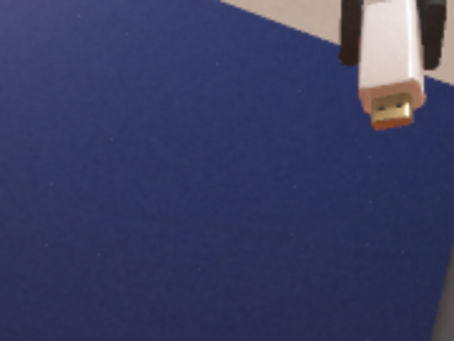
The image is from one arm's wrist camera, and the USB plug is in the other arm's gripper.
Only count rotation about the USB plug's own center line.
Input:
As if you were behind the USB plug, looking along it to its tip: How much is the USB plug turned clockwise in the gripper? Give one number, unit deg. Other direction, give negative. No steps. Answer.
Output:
+18
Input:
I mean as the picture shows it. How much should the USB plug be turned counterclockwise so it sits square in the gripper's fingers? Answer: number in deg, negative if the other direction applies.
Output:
-18
